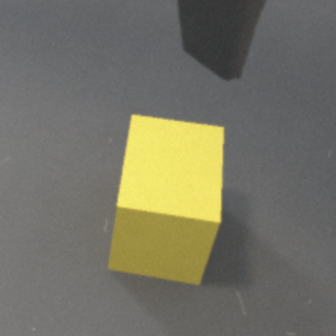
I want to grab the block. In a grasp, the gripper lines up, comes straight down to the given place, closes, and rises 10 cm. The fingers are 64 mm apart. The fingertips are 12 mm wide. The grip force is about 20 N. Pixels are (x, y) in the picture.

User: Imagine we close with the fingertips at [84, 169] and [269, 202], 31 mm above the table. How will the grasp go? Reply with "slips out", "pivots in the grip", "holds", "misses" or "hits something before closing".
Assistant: holds
